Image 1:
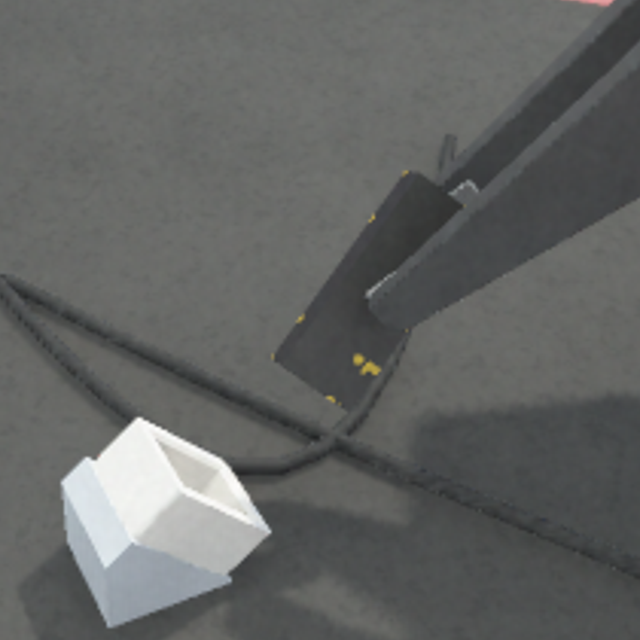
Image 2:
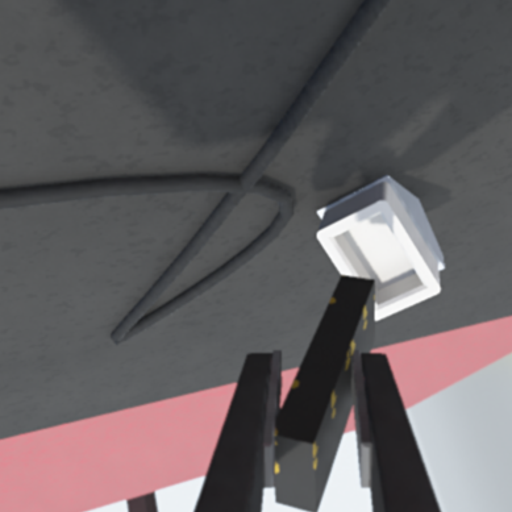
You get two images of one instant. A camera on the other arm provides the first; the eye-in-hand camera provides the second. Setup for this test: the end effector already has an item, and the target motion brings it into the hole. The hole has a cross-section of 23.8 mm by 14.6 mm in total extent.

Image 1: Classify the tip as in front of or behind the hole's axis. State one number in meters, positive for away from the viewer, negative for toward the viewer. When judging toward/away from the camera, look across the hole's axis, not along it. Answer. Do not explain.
+0.004
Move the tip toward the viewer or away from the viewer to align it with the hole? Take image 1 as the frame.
toward
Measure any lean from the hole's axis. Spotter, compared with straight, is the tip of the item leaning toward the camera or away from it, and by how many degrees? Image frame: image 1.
Toward the camera, 6.9°
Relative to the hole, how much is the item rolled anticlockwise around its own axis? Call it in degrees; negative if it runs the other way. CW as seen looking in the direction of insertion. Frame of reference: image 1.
-31.4
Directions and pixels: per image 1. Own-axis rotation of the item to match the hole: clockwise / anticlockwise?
anticlockwise
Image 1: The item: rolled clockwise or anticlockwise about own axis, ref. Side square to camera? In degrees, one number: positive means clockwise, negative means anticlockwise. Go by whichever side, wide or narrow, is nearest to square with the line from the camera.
-20.4
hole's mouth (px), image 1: (204, 475)
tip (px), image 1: (310, 385)
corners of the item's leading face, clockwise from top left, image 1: (271, 357), (337, 403), (349, 412), (280, 366)
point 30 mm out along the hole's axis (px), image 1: (310, 370)
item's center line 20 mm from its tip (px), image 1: (369, 302)
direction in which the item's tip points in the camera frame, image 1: [-0.57, 0.82, 0.10]
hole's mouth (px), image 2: (378, 262)
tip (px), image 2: (358, 307)
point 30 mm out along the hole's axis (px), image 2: (372, 327)
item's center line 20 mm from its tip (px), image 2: (334, 369)
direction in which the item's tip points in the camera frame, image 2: [0.31, -0.40, 0.86]
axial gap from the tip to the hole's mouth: 0.027 m
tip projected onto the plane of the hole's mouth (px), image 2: (366, 250)
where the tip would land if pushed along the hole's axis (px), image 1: (215, 478)
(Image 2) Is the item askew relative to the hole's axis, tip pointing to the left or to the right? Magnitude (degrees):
9.2° right
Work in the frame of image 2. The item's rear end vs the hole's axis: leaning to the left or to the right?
left
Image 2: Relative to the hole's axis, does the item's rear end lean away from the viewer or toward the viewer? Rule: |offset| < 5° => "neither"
away
